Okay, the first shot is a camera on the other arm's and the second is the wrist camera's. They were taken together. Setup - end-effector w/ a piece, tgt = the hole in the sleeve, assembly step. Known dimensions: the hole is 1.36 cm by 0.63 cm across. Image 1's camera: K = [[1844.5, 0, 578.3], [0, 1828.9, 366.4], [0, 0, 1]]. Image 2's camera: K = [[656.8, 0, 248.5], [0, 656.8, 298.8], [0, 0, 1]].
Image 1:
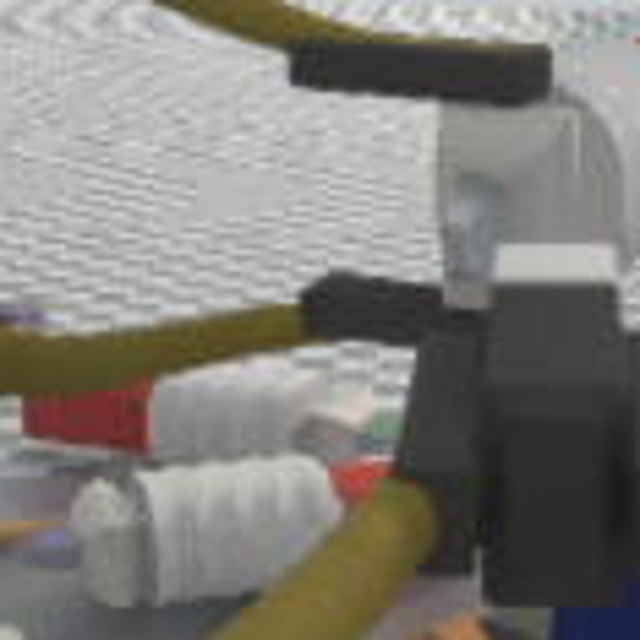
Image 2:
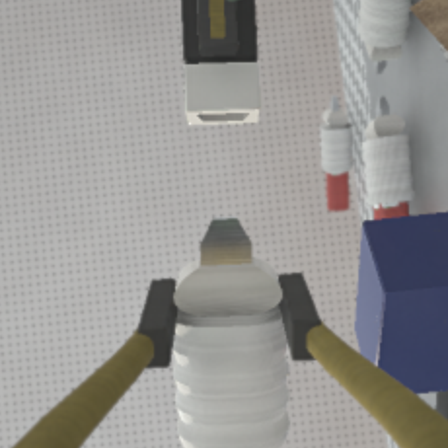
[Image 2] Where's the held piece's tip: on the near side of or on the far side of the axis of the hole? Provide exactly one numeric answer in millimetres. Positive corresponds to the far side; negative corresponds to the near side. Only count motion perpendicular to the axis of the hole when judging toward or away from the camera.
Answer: -11.0

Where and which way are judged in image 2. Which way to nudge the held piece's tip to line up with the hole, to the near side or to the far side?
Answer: Far side

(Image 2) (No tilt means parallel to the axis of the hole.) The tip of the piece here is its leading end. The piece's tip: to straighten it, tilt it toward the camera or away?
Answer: Away, by 19.6°.

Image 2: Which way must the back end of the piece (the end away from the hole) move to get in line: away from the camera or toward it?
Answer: Toward it

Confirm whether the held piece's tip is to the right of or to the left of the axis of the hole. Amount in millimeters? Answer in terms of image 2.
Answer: 0.8 mm left

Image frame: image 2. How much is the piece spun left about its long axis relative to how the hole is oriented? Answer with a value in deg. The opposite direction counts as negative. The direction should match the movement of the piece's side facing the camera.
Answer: 0.0
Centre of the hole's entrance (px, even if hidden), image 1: x=554, y=335
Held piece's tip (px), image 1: x=454, y=248
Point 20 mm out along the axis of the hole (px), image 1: x=554, y=275
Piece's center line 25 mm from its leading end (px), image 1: x=533, y=194
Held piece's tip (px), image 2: x=224, y=217
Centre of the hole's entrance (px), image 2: x=223, y=117
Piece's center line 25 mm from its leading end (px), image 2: x=229, y=317
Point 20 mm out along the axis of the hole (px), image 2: x=226, y=195
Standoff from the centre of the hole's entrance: 27.6 mm
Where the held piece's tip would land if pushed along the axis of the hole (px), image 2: x=219, y=102
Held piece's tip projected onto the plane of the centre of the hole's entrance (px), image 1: x=439, y=327

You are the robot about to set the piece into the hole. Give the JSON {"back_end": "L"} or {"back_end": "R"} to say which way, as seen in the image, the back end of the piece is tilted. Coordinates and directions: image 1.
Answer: {"back_end": "R"}
